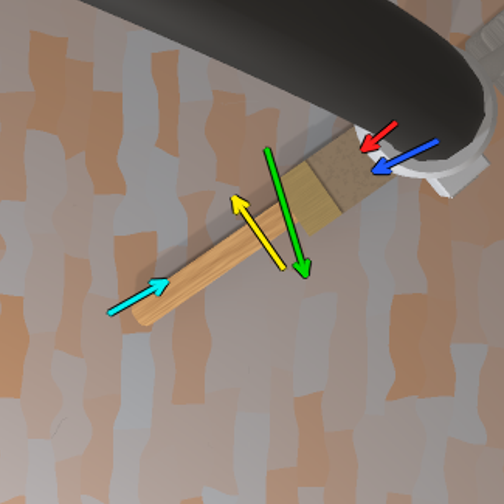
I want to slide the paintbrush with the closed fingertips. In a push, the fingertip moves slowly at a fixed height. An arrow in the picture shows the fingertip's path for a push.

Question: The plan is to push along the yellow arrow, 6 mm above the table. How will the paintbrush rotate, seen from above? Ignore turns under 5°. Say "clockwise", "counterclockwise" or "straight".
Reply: clockwise

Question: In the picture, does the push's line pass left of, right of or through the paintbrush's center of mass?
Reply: Left of it

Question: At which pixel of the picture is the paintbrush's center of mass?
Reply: (282, 215)

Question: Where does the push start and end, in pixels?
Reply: From (283, 267) to (234, 198)
